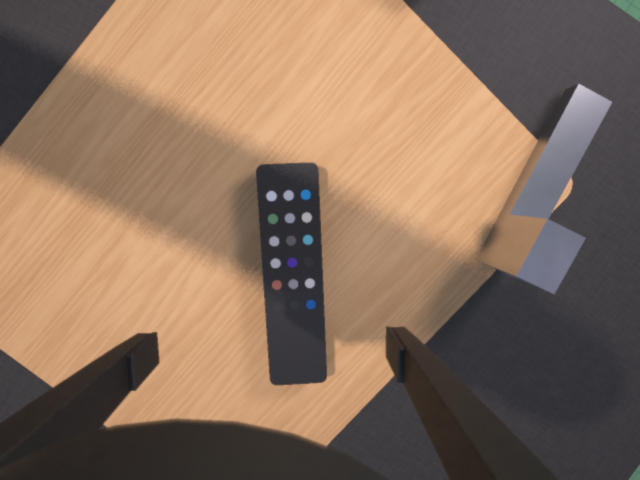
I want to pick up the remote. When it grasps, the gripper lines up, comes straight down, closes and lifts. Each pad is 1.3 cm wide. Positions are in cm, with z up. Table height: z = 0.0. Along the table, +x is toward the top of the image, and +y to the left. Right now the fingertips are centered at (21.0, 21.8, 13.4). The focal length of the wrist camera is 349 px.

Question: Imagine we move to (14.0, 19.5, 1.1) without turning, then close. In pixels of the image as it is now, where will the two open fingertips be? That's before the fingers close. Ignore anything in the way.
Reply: (261, 362) and (376, 359)

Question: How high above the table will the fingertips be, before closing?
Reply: 1.1 cm

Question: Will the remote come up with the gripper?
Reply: Yes

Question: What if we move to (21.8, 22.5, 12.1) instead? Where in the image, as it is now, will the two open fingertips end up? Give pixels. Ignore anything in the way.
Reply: (151, 316) and (361, 312)

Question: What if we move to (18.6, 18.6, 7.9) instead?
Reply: (260, 344) and (417, 340)

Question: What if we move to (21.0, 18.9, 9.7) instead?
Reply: (248, 314) and (425, 310)

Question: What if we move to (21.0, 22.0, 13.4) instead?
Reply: (153, 347) and (379, 341)
